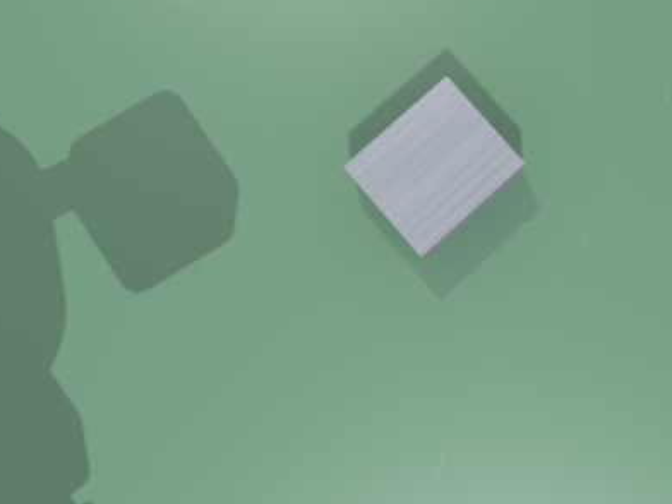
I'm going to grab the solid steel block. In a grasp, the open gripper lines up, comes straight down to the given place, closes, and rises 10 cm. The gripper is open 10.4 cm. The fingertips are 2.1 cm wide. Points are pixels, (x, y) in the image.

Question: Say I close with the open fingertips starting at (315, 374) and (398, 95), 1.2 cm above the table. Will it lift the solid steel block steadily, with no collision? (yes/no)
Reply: no
